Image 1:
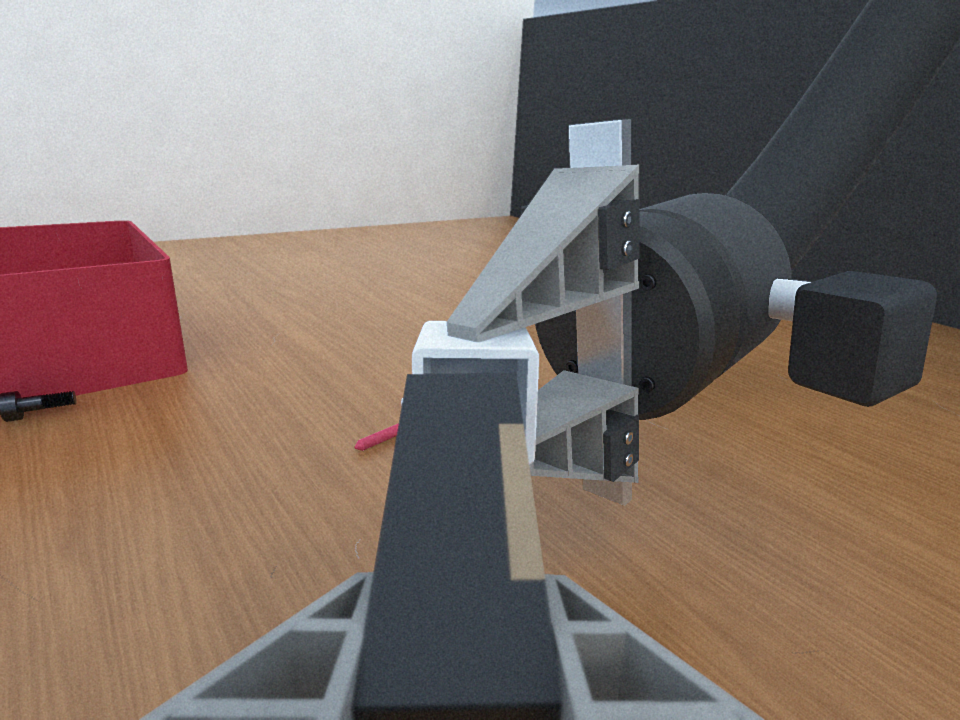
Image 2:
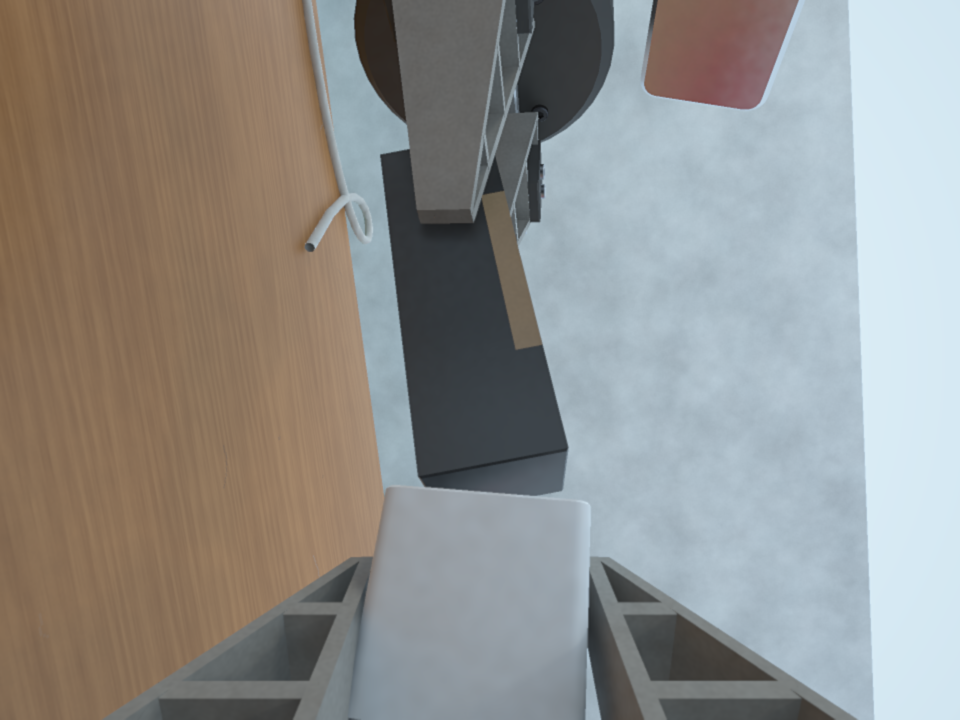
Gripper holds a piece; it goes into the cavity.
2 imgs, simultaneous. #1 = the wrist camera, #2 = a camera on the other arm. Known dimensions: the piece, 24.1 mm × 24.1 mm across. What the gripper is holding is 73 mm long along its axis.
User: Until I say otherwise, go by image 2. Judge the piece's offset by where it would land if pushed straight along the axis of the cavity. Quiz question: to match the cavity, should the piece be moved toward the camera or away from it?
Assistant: Toward it
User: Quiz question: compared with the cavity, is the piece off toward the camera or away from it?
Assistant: Away from it
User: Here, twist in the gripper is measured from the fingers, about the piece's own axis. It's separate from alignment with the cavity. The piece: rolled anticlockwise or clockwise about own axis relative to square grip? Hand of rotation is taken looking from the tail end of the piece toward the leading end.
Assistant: Anticlockwise
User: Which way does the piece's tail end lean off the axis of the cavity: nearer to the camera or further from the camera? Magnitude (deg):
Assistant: 1 degree further
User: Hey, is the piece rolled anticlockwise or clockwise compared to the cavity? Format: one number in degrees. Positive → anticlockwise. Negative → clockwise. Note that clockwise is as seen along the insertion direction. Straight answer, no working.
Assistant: 1
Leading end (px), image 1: (462, 416)
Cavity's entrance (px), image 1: (475, 408)
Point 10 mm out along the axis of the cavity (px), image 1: (475, 422)
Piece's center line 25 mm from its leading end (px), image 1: (461, 492)
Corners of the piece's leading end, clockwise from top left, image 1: (407, 373), (516, 371), (513, 456), (413, 458)
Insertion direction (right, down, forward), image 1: [-0.02, -0.25, 0.97]
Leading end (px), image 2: (498, 485)
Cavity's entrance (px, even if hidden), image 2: (494, 515)
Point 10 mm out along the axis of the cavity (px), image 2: (499, 457)
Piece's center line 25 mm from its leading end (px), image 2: (475, 361)
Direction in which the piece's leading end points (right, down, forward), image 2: [0.16, 0.87, -0.47]
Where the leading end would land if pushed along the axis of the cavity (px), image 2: (495, 519)
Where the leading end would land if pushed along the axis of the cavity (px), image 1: (462, 408)
